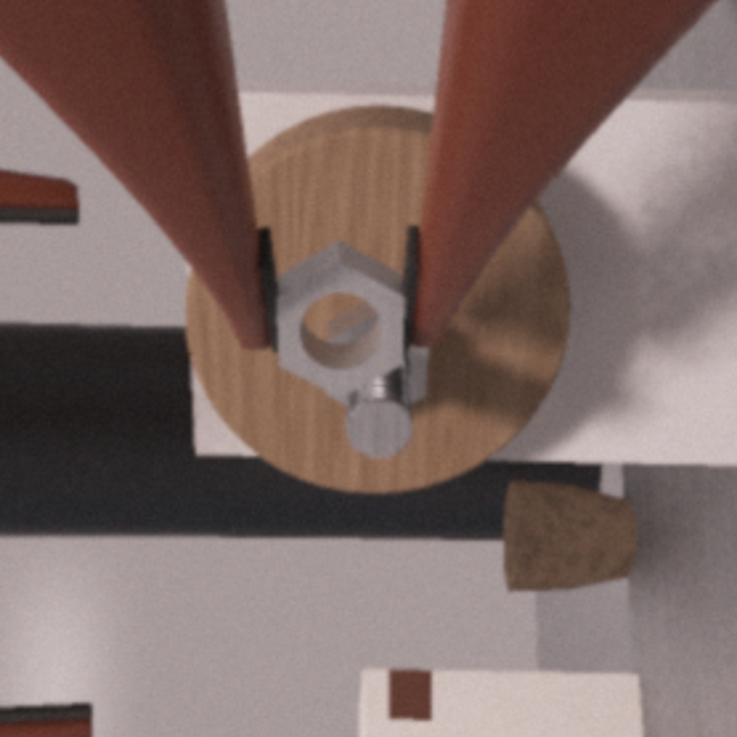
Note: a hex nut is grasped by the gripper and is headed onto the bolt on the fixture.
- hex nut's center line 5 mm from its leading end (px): (340, 321)
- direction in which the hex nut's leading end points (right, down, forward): [0.00, -0.54, 0.84]
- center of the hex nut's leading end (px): (340, 306)
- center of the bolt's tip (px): (379, 429)
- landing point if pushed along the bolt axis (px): (340, 293)
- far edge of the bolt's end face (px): (379, 458)
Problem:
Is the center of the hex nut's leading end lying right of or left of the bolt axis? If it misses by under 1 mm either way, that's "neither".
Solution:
left
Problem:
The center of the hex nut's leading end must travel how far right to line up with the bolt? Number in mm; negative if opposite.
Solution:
5.1
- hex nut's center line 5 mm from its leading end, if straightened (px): (340, 320)
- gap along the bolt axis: 4.9 mm
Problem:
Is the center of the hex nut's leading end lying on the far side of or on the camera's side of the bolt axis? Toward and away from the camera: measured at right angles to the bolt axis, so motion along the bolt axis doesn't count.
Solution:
camera's side
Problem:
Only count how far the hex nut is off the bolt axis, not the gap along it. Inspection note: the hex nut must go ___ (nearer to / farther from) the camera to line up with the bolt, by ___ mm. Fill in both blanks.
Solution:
Farther from, 20.7 mm
